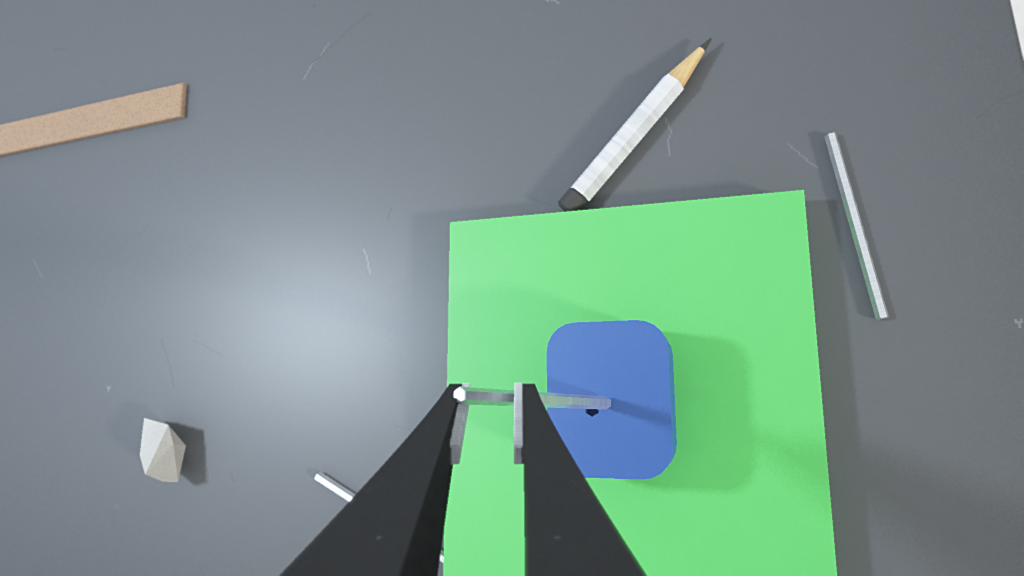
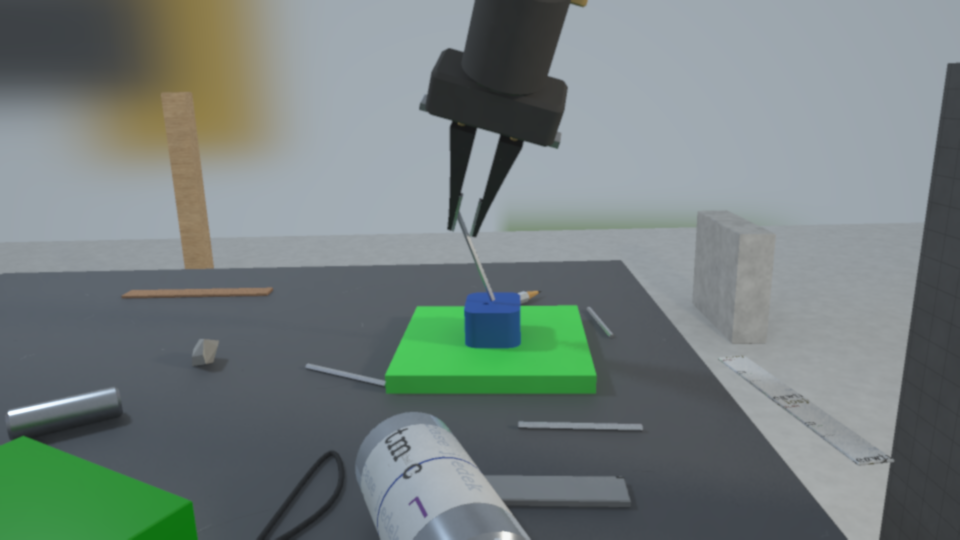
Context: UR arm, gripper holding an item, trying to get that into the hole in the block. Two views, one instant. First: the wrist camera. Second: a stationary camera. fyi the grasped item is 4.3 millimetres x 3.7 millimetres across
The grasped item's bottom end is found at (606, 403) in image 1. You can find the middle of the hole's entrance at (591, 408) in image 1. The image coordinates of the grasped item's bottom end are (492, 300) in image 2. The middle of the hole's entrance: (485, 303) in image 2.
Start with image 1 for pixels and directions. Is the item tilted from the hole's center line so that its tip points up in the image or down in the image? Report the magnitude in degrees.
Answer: Down, 1°
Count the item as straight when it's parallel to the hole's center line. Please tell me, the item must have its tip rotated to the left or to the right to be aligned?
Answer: To the left.
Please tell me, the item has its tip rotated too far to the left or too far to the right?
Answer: Too far to the right.
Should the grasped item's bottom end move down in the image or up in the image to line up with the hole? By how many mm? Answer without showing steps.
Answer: Down, 2.0 mm
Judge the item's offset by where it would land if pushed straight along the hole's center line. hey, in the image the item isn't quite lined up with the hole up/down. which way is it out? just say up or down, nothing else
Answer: up
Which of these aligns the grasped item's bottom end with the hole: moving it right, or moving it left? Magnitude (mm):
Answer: Left, 5.2 mm
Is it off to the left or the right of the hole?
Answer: right
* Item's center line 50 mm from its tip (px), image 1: (514, 398)
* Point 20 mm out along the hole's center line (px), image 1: (580, 409)
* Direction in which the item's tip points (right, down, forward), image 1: [0.61, 0.16, 0.78]
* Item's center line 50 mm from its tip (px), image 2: (468, 239)
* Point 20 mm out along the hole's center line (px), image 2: (485, 277)
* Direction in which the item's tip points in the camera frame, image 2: [0.37, 0.91, 0.20]
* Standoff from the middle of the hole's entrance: 1.9 mm
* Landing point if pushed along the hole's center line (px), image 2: (492, 302)
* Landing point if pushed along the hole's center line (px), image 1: (607, 403)
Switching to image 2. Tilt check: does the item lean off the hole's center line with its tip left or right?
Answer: Right
